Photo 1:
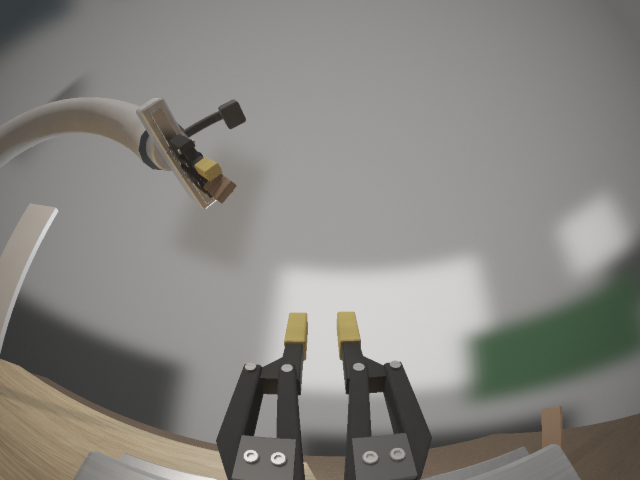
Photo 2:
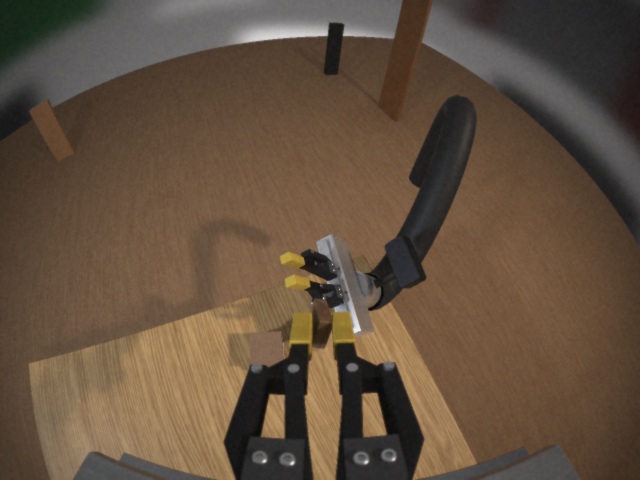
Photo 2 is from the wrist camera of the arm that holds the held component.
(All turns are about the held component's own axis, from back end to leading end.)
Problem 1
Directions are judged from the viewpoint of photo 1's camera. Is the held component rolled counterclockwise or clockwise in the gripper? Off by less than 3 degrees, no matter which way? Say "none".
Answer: counterclockwise

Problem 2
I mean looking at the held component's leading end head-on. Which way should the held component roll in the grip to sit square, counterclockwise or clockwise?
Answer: clockwise
